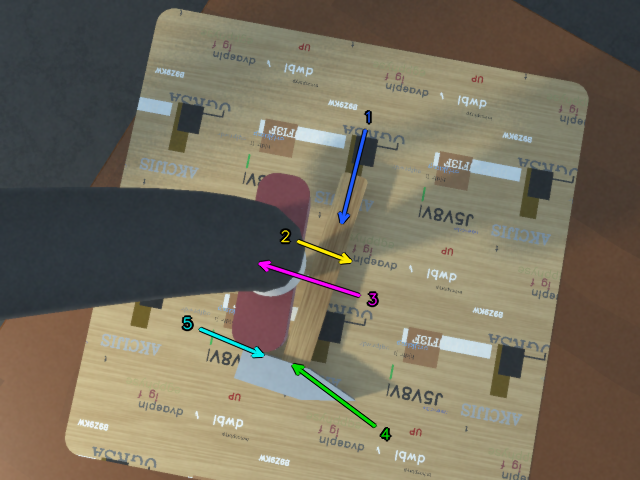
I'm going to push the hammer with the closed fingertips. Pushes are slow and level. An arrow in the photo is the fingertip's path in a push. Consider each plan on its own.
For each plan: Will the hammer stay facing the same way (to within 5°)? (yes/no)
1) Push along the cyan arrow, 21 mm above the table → yes
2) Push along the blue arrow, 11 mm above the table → yes
